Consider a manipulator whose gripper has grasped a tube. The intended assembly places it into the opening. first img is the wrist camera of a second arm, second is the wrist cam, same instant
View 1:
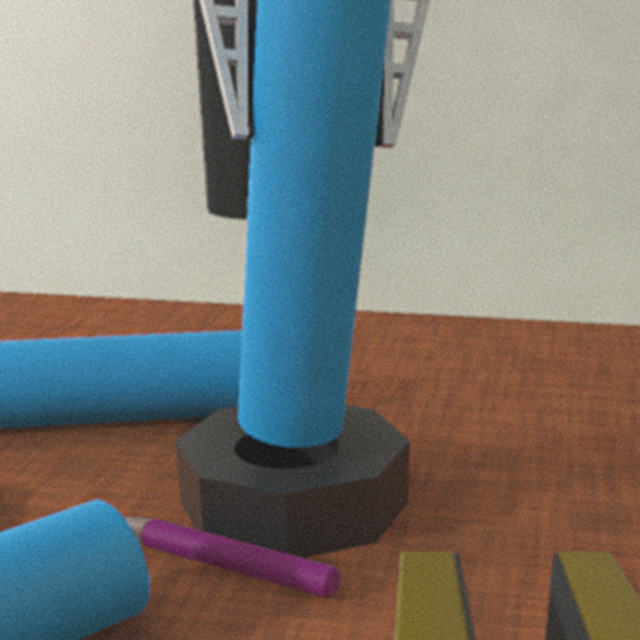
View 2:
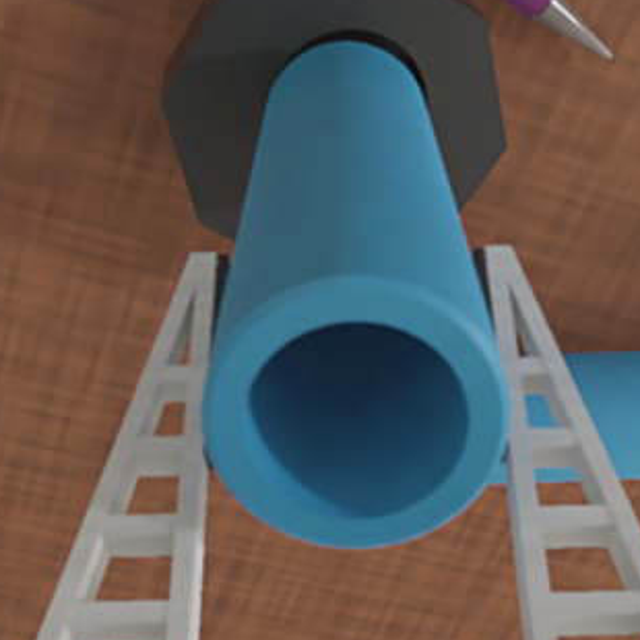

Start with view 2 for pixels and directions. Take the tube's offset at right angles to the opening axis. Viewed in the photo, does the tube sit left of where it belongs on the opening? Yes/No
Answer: Yes
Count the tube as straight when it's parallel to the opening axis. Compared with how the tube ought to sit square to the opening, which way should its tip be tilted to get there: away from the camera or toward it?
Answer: Toward it
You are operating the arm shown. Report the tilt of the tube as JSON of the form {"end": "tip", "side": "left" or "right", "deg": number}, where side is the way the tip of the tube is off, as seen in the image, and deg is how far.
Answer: {"end": "tip", "side": "right", "deg": 3}
